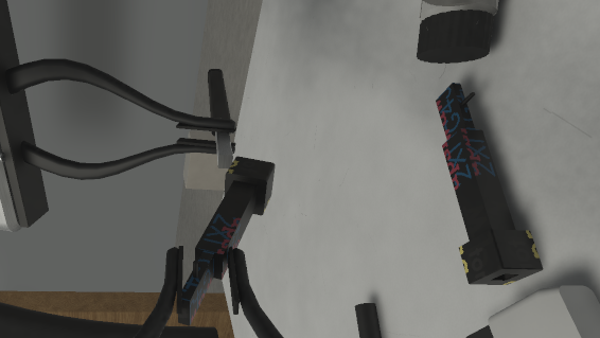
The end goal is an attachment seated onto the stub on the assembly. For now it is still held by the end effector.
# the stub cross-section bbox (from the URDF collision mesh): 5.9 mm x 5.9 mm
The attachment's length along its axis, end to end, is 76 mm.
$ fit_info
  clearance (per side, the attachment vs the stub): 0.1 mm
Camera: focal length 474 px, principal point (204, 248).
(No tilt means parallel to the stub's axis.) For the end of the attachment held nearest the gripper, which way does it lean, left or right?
left
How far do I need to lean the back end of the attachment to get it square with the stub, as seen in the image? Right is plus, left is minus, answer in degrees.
21°
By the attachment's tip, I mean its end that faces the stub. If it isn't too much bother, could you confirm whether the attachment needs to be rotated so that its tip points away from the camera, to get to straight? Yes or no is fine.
Yes
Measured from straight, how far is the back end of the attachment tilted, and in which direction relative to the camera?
3°, away from the camera
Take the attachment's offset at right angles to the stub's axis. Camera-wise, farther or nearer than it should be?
Farther
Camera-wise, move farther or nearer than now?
Nearer
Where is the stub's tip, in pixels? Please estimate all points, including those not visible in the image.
(225, 161)
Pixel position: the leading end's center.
(253, 176)
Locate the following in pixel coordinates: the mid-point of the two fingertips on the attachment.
(205, 252)
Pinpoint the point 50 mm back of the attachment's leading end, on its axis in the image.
(213, 254)
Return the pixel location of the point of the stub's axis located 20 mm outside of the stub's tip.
(228, 183)
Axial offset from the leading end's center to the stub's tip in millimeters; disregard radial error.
8 mm
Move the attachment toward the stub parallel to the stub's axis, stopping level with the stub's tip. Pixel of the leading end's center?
(251, 168)
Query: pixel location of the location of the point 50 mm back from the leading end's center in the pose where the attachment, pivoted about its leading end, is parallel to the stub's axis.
(269, 244)
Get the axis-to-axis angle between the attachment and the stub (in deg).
21°
